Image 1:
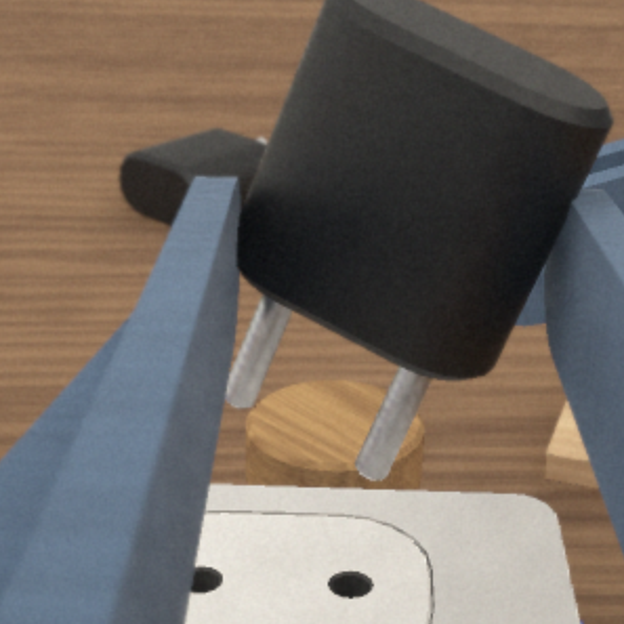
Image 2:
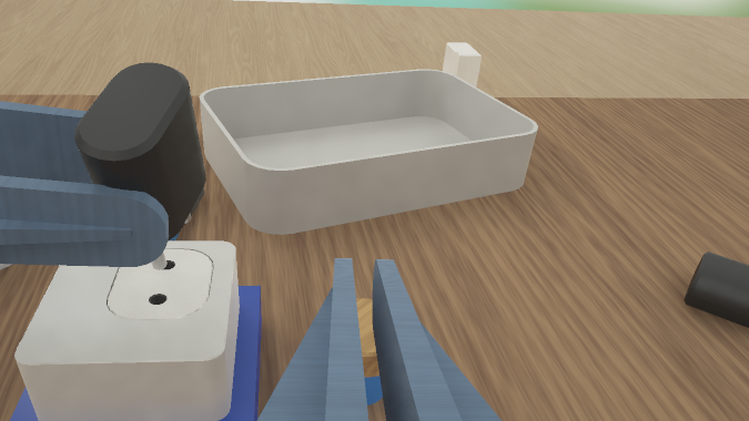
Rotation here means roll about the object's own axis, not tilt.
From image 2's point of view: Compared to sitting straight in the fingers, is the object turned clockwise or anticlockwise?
clockwise

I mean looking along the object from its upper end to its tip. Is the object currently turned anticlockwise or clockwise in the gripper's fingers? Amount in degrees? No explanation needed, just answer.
clockwise, 20°

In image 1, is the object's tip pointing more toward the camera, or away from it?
away
